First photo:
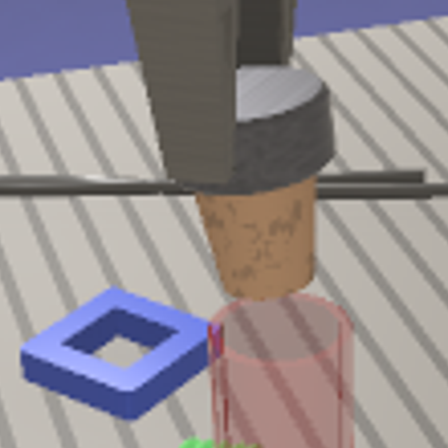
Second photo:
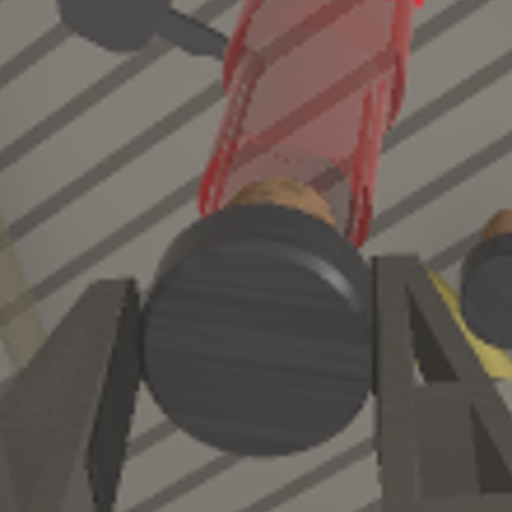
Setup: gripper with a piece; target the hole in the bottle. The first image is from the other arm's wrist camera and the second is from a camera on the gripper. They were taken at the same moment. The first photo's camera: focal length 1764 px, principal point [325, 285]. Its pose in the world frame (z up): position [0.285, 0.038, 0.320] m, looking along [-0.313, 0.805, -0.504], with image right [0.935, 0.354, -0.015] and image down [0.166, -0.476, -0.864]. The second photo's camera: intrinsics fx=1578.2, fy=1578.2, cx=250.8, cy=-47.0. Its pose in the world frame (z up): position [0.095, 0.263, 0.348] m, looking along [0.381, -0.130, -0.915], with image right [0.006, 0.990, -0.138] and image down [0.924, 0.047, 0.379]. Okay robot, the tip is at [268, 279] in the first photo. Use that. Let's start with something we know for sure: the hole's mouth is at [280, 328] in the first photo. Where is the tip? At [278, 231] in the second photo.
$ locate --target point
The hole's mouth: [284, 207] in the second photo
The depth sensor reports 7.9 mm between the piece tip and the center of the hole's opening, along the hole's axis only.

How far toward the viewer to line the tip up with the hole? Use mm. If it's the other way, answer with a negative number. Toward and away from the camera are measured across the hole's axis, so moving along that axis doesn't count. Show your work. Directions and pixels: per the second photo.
The second photo: tip at [278, 231], hole at [284, 207]
The first photo: tip at [268, 279], hole at [280, 328]
Let g be the gap along the axis, d the offset away from the second photo's camera, and s the offset to the right in the second photo
s ≈ 0.0 mm
In the second photo it looks 2.8 mm out along the axis: 0.53 g + 0.85 d = 2.8
In the first photo it looks 7.2 mm out along the axis: 0.85 g - 0.29 d + 0.44 s = 7.2
Solving: g = 7.9 mm, d = -1.6 mm
Answer: -1.6

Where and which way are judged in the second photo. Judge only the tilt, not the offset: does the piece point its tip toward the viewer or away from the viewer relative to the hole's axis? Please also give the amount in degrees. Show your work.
If it were straight, the piece would be seen about 33° from end-on
It's seen about 26° from end-on
Its tail end leans 33 - 26 = 7° toward the viewer, so its tip points away from the viewer
Answer: 7 deg away
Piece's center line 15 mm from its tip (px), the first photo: [255, 185]
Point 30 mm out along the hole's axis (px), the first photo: [274, 145]
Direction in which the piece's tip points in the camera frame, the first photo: [0.12, 0.90, 0.43]
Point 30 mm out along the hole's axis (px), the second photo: [250, 357]
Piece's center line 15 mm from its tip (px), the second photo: [267, 290]
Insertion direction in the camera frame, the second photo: [0.14, -0.38, 0.92]
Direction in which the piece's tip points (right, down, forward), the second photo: [0.10, -0.26, 0.96]
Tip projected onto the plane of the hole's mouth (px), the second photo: [286, 196]
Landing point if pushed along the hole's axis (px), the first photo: [270, 325]

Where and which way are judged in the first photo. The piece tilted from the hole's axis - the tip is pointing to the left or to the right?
Right

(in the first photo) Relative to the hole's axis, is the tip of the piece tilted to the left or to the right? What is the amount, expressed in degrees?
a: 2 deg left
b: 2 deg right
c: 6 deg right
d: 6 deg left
c
